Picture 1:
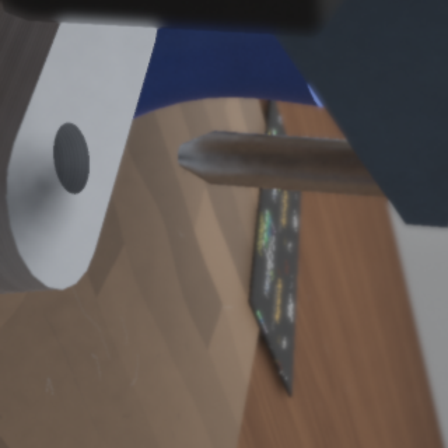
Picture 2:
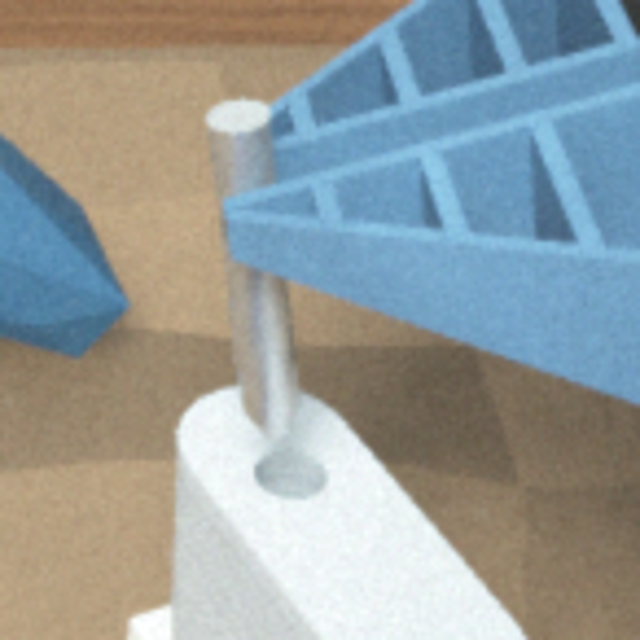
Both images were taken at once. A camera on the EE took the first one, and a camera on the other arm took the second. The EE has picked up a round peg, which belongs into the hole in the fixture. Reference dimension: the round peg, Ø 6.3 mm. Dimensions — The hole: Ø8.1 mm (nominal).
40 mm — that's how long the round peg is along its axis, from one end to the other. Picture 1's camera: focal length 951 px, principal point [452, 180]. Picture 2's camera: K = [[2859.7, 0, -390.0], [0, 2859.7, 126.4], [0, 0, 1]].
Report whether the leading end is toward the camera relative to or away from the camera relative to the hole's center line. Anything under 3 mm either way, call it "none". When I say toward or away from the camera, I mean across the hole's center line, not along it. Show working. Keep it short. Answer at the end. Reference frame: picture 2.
Picture 2: leading end at [273, 431], hole at [290, 474]
Picture 1: leading end at [182, 155], hole at [72, 158]
Let g be the gap along the axis, d the offset away from picture 2's camera, and s the offset to the right in picture 2
s ≈ -2.1 mm
In picture 2 it looks 4.5 mm out along the axis: 0.73 g + 0.68 d = 4.5
In picture 1 it looks 11.9 mm out along the axis: 0.89 g - 0.45 d - 0.12 s = 11.9
Solving: g = 10.7 mm, d = -4.8 mm
Answer: toward

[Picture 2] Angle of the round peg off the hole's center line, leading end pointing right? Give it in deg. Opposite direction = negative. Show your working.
Leading end at [273, 431]
30 mm back along its center line: [247, 198]
If it were straight, that would be at [288, 211]
The difference has a component of 41.5 px left
At about 10.09 px/mm, that's 41.5 / 10.09 = 4.1 mm
Its tail end leans asin(4.1 / 30) = 8° that way, so its leading end points right
Answer: 8

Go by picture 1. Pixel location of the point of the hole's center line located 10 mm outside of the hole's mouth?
[158, 150]

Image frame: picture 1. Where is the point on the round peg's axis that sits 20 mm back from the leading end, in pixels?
[350, 167]

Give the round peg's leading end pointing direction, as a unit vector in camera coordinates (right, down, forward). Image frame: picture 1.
[-0.99, -0.07, 0.13]

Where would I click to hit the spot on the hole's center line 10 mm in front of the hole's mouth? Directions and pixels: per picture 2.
[295, 407]

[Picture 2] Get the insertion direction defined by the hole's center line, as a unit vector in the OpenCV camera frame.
[0.09, 0.80, 0.59]

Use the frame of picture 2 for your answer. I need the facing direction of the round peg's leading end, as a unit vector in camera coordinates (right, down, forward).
[0.20, 0.85, 0.49]

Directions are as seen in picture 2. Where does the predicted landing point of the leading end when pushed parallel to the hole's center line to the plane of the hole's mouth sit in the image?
[268, 503]

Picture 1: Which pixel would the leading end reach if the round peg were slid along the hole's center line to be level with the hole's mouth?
[95, 162]

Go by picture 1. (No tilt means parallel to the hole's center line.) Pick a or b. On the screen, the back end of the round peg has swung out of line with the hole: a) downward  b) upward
a

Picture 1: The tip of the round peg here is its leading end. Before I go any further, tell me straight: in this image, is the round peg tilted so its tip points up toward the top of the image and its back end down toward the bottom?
Yes
